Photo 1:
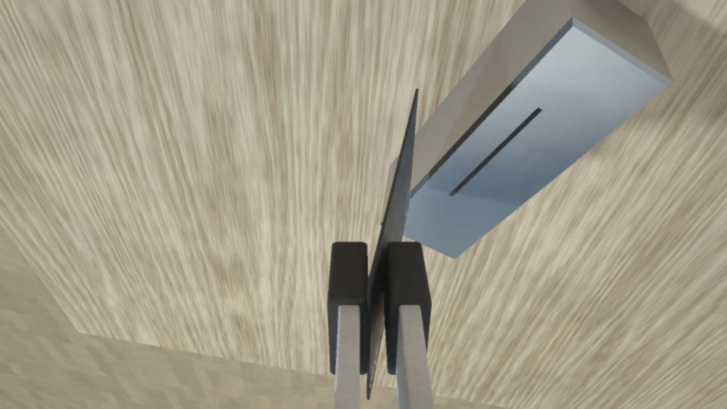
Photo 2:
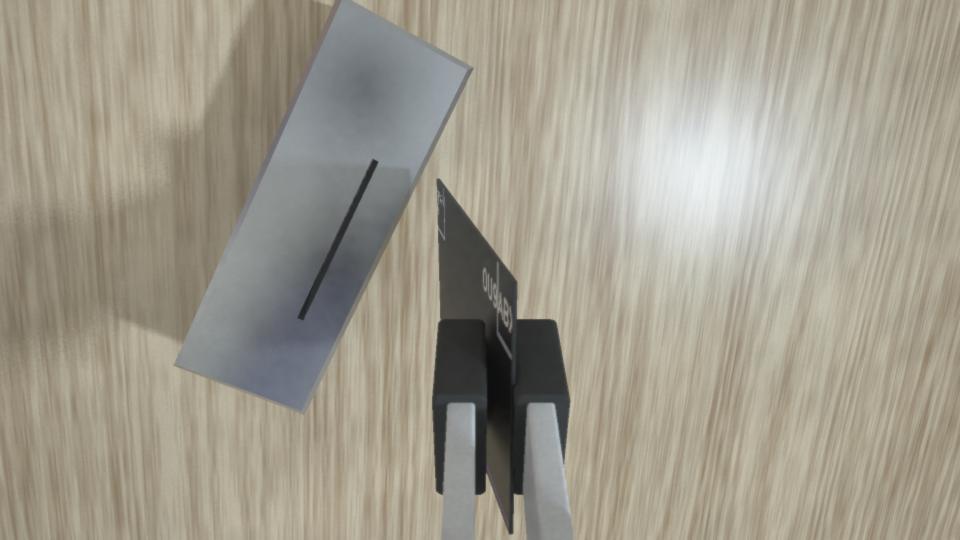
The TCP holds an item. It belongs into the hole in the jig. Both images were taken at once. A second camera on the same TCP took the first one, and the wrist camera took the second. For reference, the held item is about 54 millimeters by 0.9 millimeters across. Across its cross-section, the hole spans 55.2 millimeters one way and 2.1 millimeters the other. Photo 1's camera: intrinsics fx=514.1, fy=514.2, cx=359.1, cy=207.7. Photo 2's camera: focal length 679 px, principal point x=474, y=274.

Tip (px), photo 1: x=412, y=152
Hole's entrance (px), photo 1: x=491, y=156
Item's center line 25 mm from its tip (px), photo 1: x=402, y=195
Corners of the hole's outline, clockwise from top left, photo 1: x=448, y=194, x=537, y=107, x=542, y=110, x=452, y=196
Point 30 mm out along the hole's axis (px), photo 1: x=492, y=213
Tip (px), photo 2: x=440, y=266
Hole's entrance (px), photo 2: x=337, y=241
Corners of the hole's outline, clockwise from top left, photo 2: x=372, y=159, x=378, y=162, x=303, y=319, x=297, y=317
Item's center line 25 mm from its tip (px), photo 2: x=454, y=297
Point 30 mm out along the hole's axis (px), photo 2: x=332, y=265
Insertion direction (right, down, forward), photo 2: [-0.15, -0.26, 0.95]
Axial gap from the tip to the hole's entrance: 9.7 mm
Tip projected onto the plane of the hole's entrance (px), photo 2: x=437, y=258
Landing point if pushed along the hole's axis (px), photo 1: x=414, y=135

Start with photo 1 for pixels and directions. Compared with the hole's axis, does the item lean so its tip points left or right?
Right

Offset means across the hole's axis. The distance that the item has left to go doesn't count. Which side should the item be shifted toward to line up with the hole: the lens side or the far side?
the far side

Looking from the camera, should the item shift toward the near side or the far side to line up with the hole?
Far side

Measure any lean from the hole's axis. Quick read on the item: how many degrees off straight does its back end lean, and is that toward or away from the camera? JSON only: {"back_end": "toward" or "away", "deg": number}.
{"back_end": "toward", "deg": 5}

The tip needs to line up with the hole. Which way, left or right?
Right

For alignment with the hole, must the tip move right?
Yes

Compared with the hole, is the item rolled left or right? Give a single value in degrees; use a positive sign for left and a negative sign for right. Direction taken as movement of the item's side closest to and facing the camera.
29

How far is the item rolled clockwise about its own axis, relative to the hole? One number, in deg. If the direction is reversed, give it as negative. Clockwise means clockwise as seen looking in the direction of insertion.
-29

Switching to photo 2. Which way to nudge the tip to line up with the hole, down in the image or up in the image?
Up

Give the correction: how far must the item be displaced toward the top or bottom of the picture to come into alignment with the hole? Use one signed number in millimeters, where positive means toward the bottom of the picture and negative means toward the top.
-6.6 mm

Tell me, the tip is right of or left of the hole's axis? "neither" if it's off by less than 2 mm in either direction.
Right

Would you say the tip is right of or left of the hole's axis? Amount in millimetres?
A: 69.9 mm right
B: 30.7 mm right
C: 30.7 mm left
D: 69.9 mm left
B
